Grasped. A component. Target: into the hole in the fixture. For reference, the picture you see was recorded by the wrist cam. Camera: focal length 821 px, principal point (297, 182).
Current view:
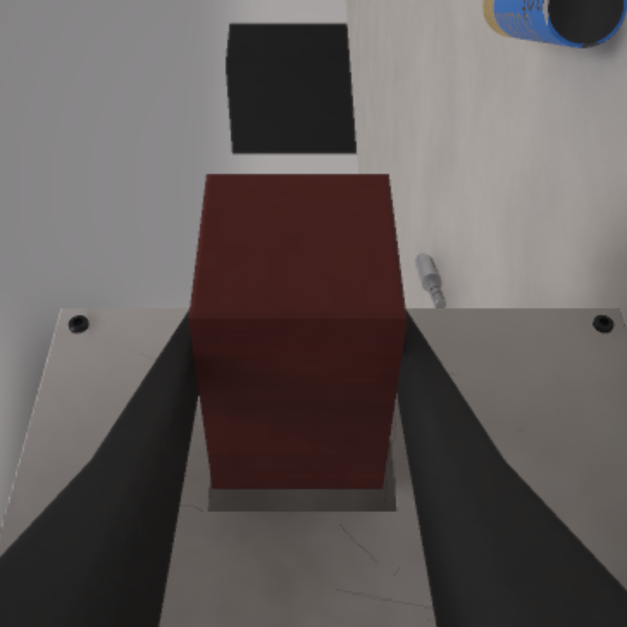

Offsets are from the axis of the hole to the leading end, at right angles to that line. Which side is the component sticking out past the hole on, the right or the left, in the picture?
left
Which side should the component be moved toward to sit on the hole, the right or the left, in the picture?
right
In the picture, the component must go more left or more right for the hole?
More right
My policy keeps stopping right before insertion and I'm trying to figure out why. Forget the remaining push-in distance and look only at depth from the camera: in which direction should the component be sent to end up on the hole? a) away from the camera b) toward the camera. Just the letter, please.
a
